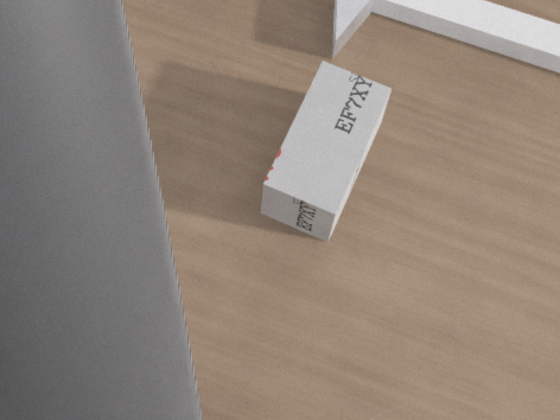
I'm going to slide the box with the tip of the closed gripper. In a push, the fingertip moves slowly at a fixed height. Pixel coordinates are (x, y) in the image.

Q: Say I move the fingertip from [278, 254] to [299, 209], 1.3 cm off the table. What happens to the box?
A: It slides along with almost no turn.
